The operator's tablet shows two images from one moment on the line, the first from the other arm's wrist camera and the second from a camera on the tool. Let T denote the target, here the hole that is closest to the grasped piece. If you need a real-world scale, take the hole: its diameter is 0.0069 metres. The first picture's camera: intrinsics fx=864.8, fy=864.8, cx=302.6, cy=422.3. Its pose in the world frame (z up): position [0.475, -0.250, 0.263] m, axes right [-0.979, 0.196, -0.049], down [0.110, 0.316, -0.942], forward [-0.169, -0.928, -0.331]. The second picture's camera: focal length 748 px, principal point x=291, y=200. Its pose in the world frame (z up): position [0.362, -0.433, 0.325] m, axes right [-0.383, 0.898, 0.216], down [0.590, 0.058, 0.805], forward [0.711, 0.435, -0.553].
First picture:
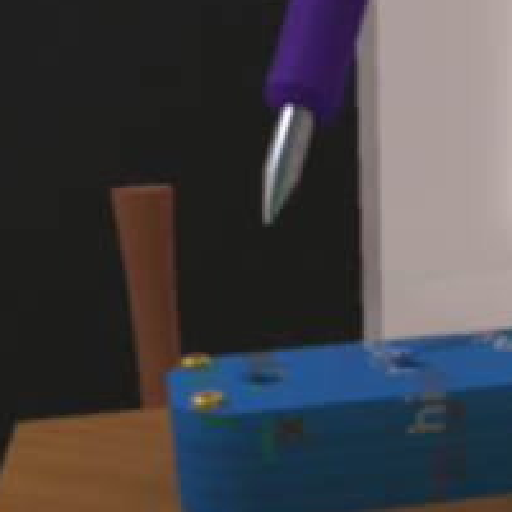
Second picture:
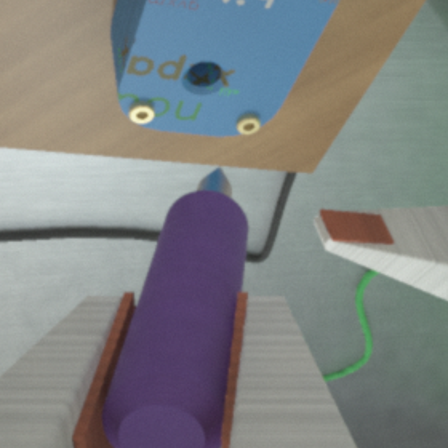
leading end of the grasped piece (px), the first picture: x=266, y=224
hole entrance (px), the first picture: x=264, y=375
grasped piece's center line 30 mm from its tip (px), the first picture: x=315, y=53
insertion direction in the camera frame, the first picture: [0.05, 0.94, 0.33]
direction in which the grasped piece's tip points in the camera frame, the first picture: [-0.26, 0.96, -0.12]
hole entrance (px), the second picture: x=205, y=78
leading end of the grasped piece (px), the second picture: x=219, y=169
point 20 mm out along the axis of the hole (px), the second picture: x=222, y=159
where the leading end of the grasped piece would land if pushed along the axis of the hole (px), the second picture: x=198, y=68
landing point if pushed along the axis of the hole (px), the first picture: x=275, y=370
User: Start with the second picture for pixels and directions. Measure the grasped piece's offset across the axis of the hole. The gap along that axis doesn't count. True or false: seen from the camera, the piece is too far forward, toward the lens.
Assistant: True
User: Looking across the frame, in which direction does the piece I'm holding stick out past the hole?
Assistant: To the left.
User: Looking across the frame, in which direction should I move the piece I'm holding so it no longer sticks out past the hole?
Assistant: To the right.
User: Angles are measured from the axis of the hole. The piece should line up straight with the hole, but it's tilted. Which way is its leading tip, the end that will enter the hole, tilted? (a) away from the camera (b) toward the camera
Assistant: a
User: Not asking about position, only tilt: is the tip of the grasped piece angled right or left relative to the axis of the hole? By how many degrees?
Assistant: right, 9°
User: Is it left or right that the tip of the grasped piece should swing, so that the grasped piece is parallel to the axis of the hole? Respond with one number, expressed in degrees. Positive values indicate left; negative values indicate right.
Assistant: 9
